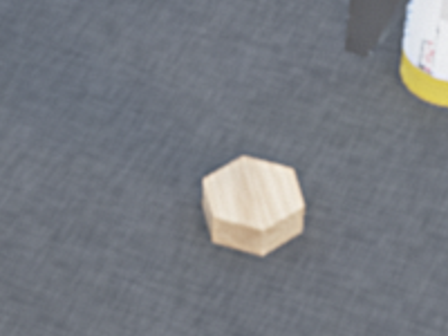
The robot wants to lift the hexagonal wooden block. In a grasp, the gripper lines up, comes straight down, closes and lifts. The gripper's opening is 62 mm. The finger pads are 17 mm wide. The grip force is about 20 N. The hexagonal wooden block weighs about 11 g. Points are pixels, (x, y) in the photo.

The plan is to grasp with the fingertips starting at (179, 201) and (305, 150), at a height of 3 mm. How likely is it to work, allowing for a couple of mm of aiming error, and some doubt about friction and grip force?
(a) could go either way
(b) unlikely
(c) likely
a
